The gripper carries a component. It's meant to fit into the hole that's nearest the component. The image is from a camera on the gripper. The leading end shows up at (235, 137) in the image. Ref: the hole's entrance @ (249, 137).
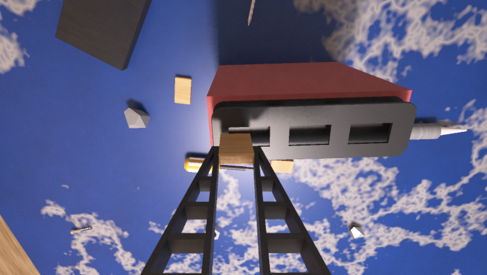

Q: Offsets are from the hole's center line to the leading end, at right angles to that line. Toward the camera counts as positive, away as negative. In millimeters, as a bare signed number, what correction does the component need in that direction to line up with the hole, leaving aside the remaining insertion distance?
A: -2
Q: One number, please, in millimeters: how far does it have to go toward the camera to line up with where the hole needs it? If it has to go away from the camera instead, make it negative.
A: -2 mm
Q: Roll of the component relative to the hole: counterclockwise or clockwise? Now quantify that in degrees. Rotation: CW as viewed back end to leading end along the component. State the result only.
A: Clockwise, 2°
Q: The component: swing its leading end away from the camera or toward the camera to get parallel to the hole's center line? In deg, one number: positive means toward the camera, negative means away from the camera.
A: 2
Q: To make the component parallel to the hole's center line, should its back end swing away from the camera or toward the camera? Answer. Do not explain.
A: Away
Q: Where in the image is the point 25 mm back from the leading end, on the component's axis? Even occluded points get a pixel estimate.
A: (236, 157)
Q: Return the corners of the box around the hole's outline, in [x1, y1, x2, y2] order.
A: [228, 126, 270, 147]
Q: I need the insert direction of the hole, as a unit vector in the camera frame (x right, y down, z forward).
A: [-0.01, -0.41, 0.91]
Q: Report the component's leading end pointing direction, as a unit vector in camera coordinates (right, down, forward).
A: [-0.04, -0.37, 0.93]
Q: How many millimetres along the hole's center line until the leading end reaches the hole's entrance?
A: 4 mm
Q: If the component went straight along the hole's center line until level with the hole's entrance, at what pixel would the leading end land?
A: (235, 134)
